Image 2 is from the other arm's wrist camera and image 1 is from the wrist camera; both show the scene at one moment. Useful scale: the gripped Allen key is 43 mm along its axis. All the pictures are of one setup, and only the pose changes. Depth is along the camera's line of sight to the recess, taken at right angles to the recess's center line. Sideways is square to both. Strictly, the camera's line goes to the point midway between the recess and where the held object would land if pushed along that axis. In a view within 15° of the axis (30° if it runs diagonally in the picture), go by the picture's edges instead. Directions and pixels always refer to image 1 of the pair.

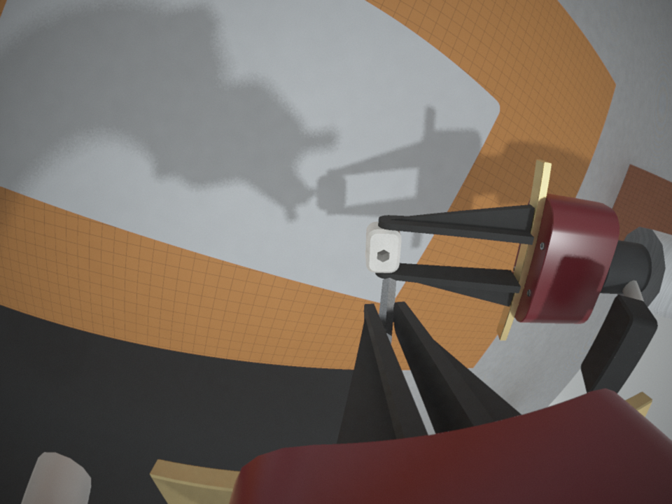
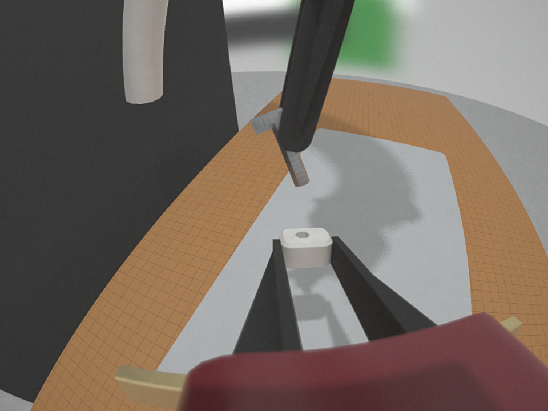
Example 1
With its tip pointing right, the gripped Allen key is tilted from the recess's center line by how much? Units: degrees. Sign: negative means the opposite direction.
+11

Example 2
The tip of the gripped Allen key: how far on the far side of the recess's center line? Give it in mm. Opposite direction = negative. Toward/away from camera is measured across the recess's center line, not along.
+1

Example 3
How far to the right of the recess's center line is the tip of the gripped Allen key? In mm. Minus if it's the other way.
+1

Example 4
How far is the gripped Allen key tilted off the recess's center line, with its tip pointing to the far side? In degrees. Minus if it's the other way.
-19

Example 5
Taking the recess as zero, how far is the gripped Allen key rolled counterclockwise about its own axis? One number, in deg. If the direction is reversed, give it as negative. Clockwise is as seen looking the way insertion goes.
+3
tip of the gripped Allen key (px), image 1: (389, 282)
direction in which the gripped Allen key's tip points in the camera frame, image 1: [0.18, -0.71, 0.68]

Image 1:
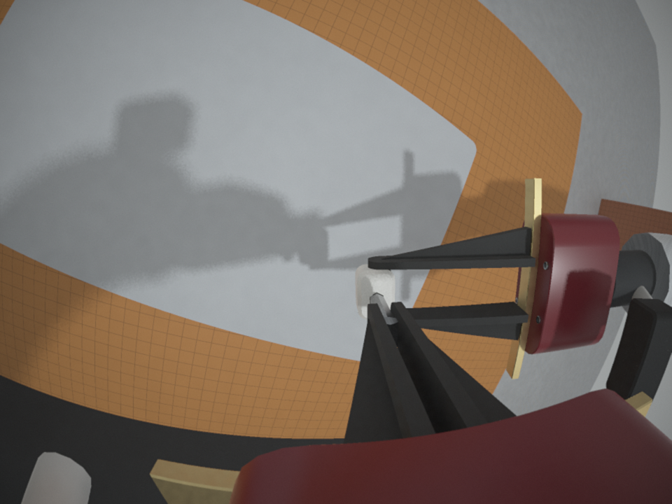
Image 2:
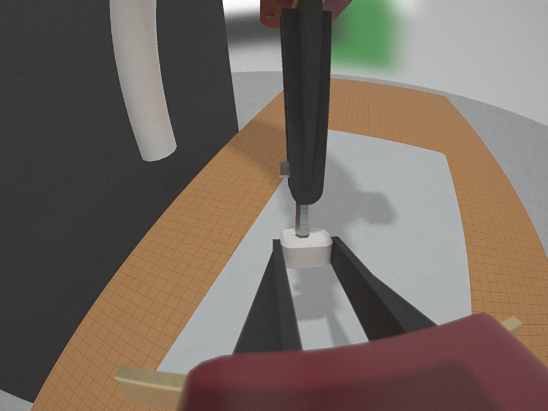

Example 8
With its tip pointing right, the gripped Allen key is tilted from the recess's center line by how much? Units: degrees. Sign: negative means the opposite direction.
0

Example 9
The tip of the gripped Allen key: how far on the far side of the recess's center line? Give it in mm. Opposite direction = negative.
0

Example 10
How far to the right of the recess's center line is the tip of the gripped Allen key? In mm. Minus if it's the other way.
0

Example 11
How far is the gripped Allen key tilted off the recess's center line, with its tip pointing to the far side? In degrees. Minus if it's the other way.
0

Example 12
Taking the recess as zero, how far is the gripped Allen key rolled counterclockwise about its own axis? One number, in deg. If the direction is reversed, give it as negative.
0
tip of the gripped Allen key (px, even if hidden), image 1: (376, 300)
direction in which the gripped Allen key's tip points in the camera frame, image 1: [-0.02, -0.20, 0.98]
